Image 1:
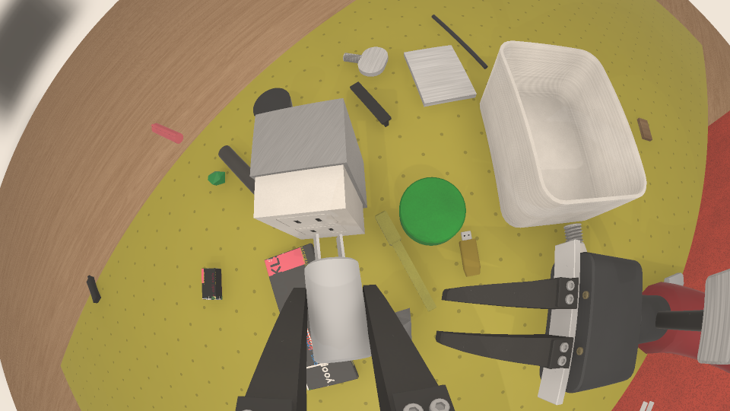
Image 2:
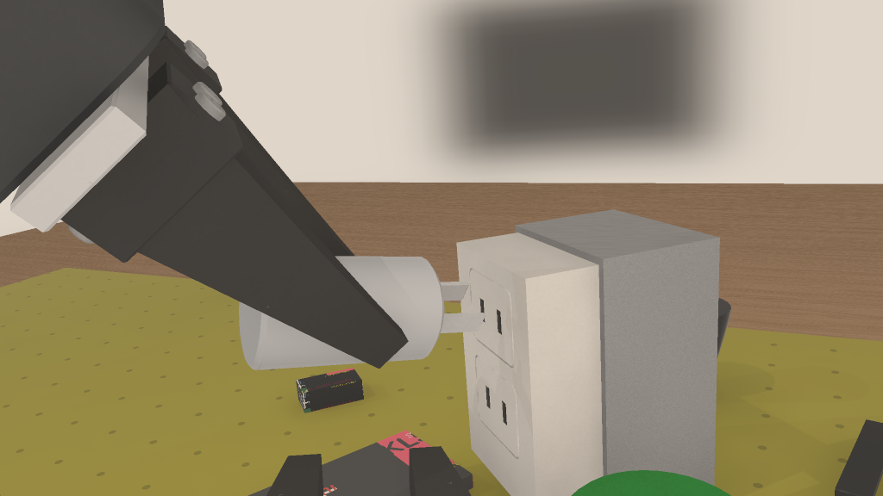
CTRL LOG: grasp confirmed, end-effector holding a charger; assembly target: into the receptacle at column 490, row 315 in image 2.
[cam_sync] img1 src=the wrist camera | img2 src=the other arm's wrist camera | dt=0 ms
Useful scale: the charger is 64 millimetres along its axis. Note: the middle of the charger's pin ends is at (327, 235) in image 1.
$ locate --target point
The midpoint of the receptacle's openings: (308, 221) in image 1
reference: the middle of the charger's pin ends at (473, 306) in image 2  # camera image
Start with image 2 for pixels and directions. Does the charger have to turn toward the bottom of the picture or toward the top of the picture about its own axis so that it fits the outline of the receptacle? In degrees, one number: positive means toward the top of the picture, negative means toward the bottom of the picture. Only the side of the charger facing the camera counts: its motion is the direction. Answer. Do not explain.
29
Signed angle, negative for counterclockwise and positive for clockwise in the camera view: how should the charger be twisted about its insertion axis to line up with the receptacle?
-29°
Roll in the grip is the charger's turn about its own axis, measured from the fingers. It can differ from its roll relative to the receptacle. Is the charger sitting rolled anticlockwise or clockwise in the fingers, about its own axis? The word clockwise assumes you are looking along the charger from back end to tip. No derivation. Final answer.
clockwise
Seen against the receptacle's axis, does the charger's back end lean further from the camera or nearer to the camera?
nearer
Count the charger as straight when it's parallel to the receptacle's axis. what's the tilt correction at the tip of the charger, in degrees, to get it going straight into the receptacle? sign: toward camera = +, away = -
+9°
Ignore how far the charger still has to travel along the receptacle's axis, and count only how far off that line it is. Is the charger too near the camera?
Yes
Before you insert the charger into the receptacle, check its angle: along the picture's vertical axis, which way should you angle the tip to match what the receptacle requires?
Up
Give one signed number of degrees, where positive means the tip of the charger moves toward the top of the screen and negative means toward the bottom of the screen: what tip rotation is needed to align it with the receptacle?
8
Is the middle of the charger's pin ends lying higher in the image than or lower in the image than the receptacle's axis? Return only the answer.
higher
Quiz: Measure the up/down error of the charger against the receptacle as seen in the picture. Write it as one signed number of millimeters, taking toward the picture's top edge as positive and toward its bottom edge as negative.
+3.9 mm
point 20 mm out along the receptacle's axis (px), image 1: (309, 255)
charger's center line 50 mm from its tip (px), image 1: (339, 331)
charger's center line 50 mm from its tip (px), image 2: (305, 311)
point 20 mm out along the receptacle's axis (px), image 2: (431, 328)
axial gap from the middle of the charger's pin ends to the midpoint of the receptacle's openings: 11.1 mm
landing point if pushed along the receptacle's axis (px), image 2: (507, 299)
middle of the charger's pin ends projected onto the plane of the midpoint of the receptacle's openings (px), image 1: (326, 215)
